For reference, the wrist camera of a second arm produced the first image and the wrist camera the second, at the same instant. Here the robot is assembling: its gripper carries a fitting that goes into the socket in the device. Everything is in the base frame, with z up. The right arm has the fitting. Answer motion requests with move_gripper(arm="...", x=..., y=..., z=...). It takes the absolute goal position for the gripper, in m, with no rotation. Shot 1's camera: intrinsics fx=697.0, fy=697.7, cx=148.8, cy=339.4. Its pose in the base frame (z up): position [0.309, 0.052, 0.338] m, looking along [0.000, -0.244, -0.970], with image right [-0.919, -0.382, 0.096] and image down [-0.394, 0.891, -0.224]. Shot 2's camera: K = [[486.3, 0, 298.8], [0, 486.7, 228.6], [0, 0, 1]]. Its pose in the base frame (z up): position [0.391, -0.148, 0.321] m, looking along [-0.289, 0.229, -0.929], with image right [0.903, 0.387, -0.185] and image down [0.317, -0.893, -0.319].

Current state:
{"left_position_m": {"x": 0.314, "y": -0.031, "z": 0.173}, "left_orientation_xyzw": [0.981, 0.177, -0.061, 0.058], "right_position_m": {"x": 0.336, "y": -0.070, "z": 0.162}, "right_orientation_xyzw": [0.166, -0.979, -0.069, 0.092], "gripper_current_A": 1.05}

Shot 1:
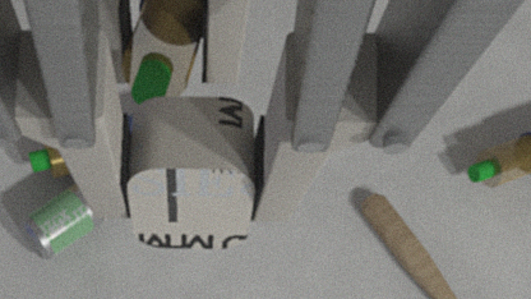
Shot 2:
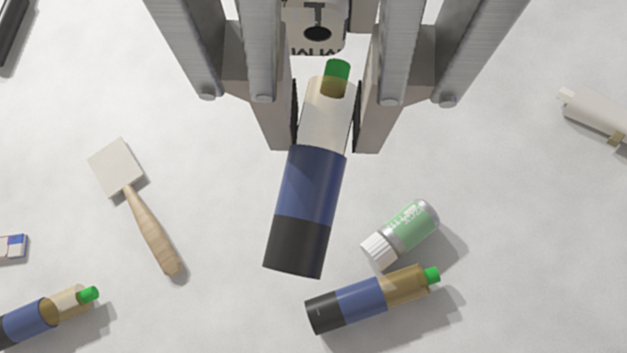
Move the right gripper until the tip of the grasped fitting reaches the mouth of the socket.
move_gripper(arm="right", x=0.324, y=-0.061, z=0.163)
